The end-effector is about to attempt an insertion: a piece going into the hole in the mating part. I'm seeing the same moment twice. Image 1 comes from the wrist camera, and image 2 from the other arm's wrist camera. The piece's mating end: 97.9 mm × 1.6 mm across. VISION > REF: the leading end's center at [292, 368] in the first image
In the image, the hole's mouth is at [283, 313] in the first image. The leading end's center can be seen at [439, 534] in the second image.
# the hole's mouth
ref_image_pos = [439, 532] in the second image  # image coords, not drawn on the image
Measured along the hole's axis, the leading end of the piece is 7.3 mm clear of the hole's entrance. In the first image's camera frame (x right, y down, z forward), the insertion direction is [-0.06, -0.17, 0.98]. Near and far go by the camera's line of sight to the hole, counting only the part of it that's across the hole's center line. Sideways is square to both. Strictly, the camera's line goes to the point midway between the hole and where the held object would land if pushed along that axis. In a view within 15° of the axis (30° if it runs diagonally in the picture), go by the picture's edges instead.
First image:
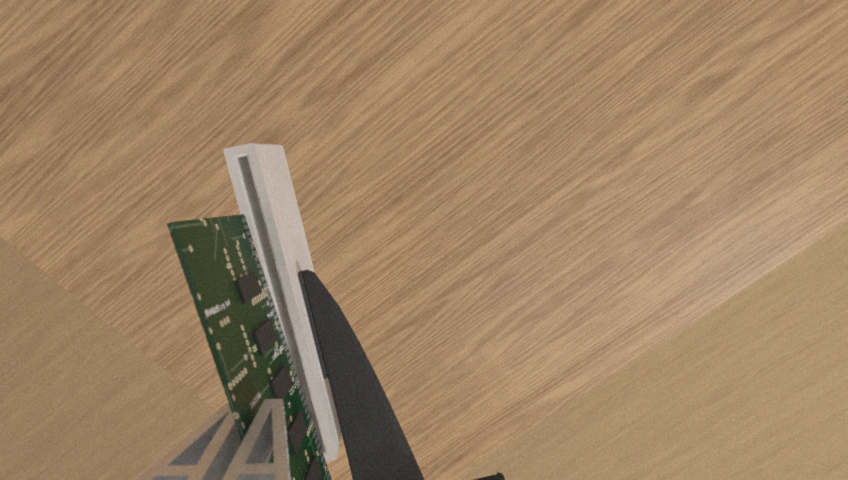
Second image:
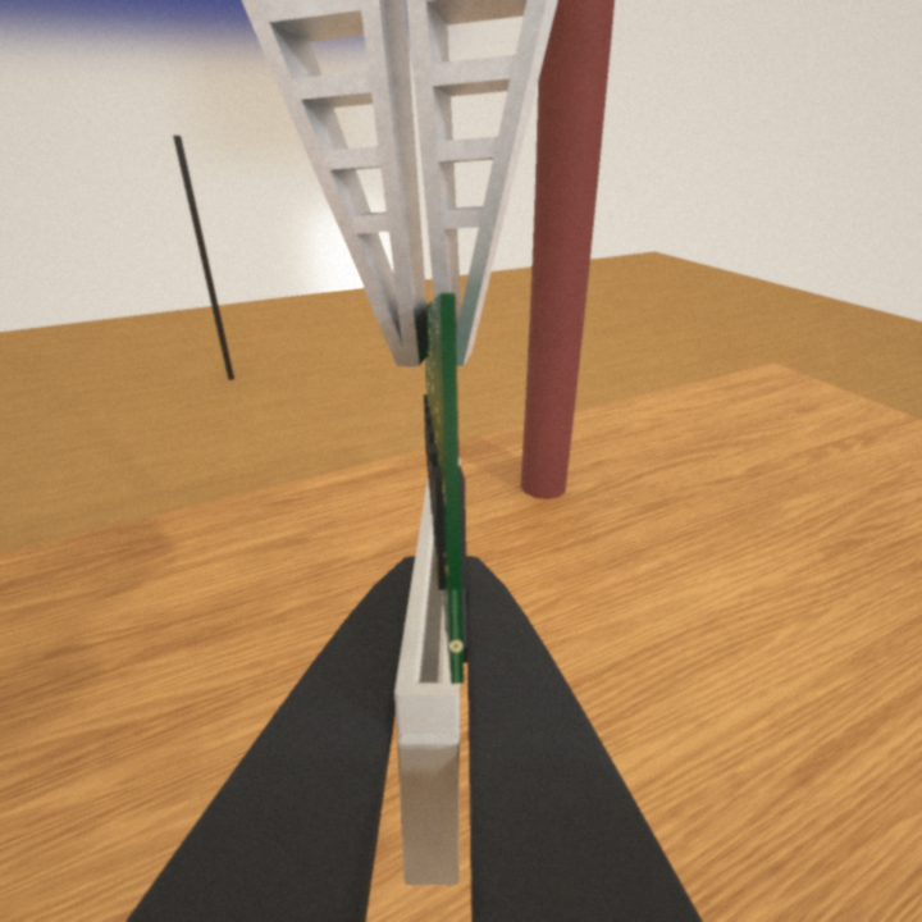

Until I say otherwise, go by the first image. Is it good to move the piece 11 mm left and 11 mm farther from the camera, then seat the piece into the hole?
Not yet. That move goes the wrong way. Swing the piece's tail end 4° right and 3° farther from the camera, pivoting on its leading end. Turn it 5° clockwise, as seen from its tail end. Shift the piece 11 mm left and 11 mm closer to the camera. Then slide it straight in.
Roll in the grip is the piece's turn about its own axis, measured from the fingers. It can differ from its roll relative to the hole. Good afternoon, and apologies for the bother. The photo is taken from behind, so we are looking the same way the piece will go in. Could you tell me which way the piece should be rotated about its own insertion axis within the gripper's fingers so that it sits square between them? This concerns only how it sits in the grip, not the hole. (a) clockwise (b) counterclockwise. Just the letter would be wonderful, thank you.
a
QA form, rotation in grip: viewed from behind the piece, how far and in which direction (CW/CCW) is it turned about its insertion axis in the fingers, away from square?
16° CCW
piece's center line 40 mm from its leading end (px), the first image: [250, 427]
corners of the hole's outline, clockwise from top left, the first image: [237, 162], [247, 160], [324, 449], [315, 451]
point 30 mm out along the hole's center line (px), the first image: [257, 349]
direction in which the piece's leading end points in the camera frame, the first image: [-0.02, -0.09, 1.00]
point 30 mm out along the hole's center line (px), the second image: [437, 405]
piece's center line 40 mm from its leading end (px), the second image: [432, 330]
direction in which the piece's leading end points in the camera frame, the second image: [0.02, 0.97, 0.25]
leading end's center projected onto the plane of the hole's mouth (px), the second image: [439, 566]
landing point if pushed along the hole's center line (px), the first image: [297, 358]
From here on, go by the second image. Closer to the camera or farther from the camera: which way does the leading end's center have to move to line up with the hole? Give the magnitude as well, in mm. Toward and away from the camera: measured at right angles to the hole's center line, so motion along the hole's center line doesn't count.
farther, 16 mm
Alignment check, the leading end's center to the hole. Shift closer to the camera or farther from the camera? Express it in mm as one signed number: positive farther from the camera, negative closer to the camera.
16
